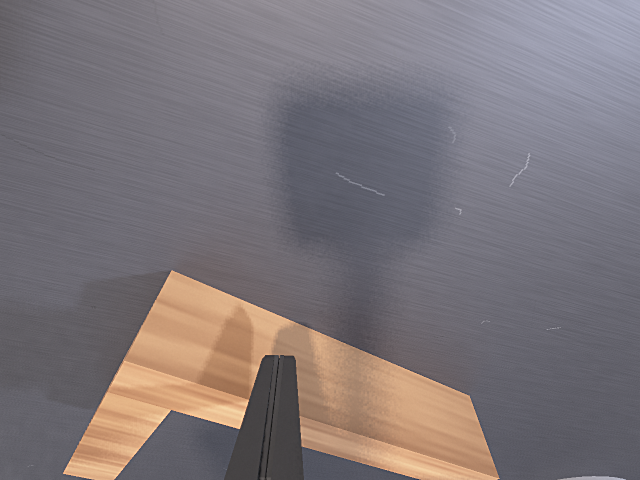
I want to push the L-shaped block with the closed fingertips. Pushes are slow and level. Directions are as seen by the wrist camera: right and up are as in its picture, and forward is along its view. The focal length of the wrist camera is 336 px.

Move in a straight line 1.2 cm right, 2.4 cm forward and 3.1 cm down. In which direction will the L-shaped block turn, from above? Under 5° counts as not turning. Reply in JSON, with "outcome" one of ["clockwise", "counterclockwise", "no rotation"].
{"outcome": "clockwise"}

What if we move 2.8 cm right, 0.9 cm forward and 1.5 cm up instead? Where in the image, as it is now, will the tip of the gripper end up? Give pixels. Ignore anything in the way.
(370, 300)
